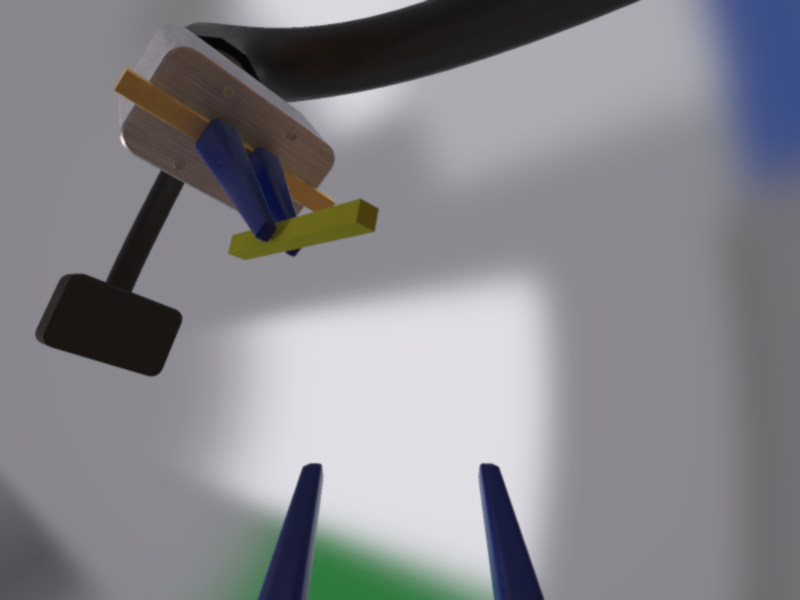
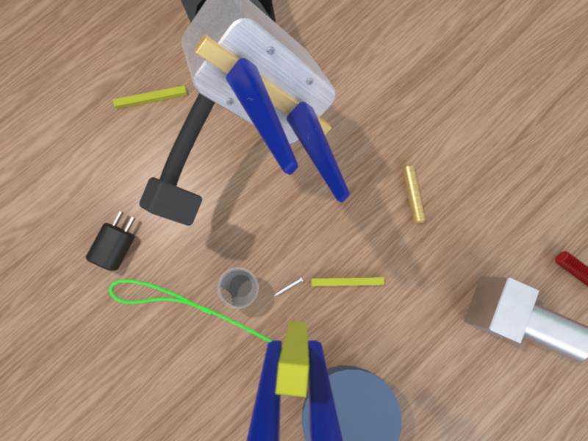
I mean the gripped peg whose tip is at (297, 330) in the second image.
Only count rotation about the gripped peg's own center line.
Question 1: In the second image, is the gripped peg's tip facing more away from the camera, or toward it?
away
